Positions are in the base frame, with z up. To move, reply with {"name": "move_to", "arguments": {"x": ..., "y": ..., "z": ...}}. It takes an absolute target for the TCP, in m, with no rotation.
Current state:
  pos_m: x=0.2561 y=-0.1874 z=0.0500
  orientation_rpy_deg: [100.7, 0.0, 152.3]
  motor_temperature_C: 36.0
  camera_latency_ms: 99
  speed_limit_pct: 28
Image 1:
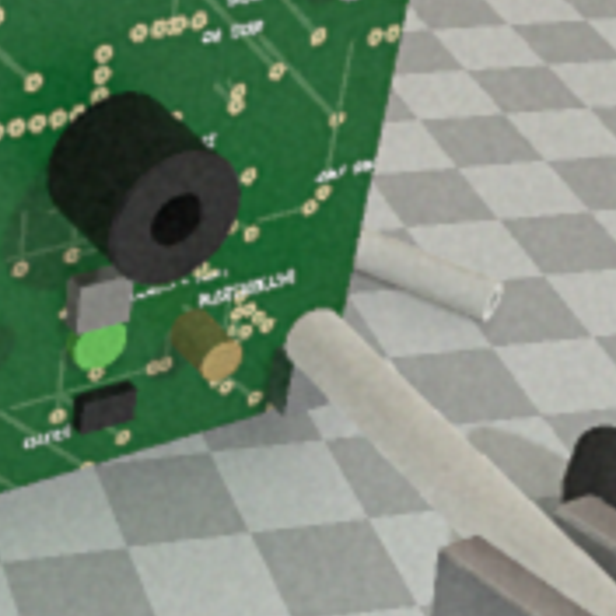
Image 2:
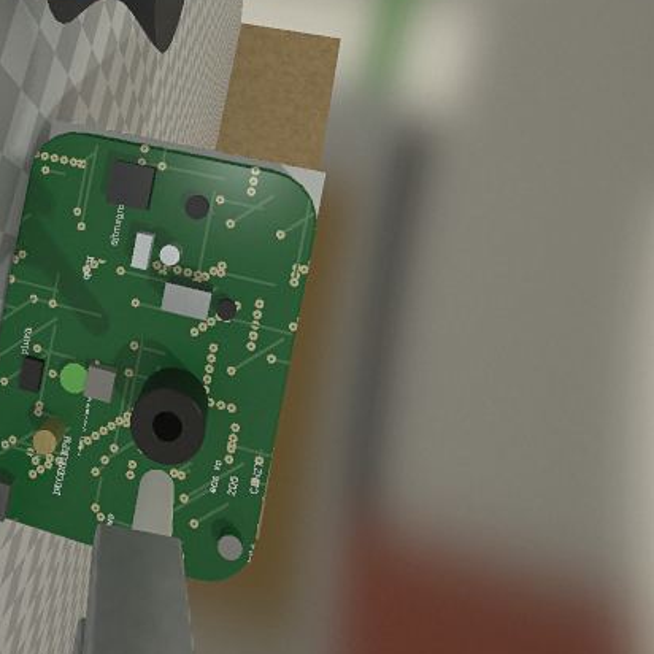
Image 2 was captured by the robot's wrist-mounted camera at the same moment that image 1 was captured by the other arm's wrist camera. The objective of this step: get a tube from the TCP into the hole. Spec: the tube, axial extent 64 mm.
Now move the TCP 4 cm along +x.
{"name": "move_to", "arguments": {"x": 0.2961, "y": -0.1874, "z": 0.0500}}
